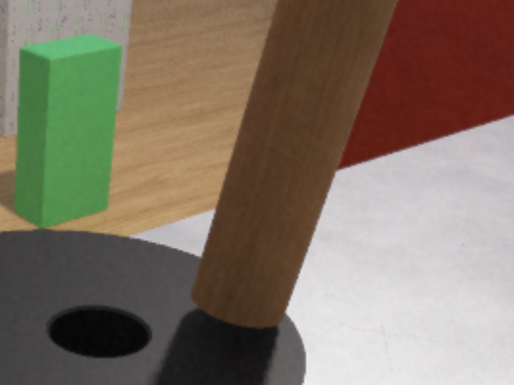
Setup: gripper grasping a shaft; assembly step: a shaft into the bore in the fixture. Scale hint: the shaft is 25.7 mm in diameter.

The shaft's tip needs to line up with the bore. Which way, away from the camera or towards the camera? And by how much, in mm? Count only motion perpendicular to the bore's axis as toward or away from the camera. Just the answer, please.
towards, 14.4 mm
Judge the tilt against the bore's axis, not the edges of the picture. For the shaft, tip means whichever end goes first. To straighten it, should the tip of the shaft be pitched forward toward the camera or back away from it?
The tip should be pitched back away from the camera.
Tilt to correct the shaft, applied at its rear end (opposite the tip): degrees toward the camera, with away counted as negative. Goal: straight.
3°
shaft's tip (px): (237, 304)
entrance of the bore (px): (98, 330)
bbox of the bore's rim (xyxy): [49, 306, 148, 356]
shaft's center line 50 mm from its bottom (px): (295, 124)
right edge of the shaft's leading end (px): (283, 315)
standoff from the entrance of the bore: 5.0 mm
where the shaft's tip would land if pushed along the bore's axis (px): (234, 320)
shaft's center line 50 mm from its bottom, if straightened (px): (268, 123)
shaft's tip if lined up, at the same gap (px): (100, 314)
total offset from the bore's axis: 38.4 mm
